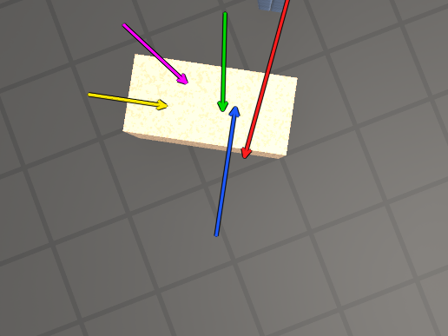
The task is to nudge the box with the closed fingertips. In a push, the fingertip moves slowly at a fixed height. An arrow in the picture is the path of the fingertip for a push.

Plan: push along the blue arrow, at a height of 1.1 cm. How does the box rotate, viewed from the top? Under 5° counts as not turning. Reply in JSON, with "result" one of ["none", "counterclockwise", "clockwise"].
{"result": "counterclockwise"}
